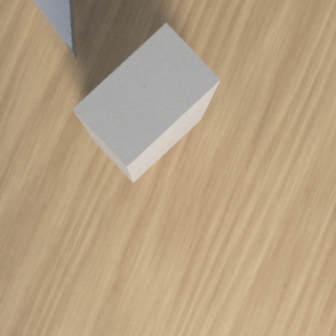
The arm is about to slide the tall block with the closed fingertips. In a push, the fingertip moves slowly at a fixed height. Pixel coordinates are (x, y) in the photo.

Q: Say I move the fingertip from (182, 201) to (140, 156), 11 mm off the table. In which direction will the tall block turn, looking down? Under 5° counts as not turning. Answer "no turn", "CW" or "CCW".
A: CW
